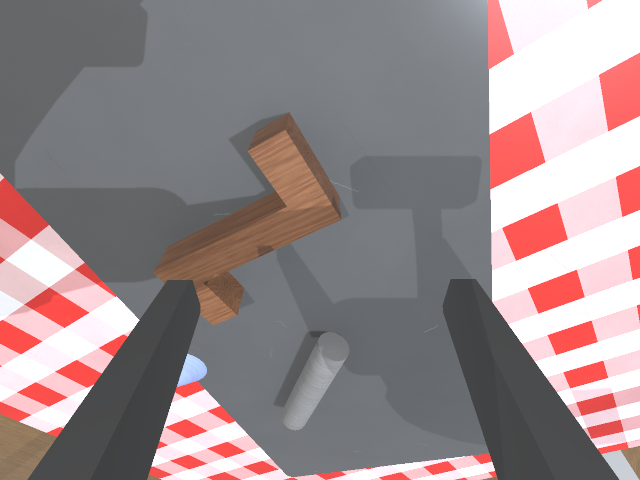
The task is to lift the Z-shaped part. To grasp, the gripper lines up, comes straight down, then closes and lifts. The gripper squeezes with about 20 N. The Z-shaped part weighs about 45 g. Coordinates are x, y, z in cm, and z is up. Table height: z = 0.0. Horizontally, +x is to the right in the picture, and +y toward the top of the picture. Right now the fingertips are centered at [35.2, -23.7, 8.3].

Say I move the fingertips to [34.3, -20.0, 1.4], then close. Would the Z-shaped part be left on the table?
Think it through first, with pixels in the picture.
Open fingertips: [205, 113] and [398, 112]
Their height above the table: 1.4 cm
Way in: clear.
The fingers overlap it by 0.9 cm from their tips.
They only catch its edge, so the first finger pushes it aside.
Answer: Yes

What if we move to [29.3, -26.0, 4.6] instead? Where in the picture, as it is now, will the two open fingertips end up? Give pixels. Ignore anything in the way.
[102, 269] and [282, 268]

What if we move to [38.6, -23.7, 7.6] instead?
[301, 279] and [540, 278]
